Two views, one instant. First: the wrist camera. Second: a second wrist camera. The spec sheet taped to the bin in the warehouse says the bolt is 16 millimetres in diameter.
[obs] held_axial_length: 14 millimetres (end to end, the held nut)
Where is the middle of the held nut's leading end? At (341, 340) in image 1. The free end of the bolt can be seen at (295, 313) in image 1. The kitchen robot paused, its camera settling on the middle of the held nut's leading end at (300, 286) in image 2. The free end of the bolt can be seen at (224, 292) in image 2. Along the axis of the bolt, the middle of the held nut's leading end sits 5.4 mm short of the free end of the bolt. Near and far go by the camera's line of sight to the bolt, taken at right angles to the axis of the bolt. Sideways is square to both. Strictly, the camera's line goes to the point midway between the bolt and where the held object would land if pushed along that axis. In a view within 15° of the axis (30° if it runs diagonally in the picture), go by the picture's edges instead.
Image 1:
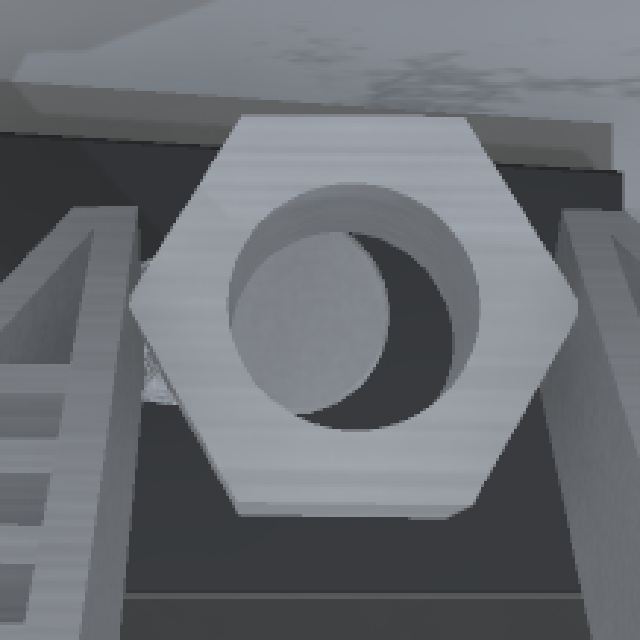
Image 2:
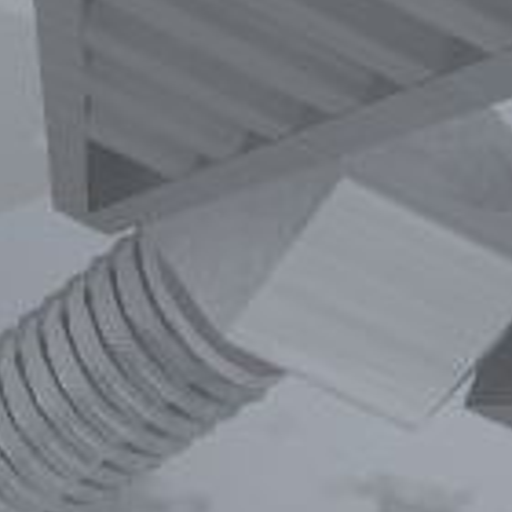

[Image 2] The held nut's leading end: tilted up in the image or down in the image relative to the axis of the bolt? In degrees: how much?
down, 16°
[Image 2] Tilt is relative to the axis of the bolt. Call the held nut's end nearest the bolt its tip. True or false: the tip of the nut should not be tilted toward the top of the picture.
False
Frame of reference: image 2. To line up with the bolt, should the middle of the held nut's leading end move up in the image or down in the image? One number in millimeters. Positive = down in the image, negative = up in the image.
-2.9
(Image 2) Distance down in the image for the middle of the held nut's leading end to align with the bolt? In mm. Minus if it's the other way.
-2.9
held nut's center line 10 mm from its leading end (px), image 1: (350, 314)
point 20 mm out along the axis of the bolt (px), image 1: (379, 301)
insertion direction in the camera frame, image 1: [-0.22, 0.08, 0.97]
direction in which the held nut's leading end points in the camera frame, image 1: [0.02, 0.22, 0.97]
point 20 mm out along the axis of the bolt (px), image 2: (450, 126)
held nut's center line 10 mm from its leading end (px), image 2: (385, 174)
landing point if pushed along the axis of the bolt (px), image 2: (243, 327)
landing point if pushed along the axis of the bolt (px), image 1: (321, 341)
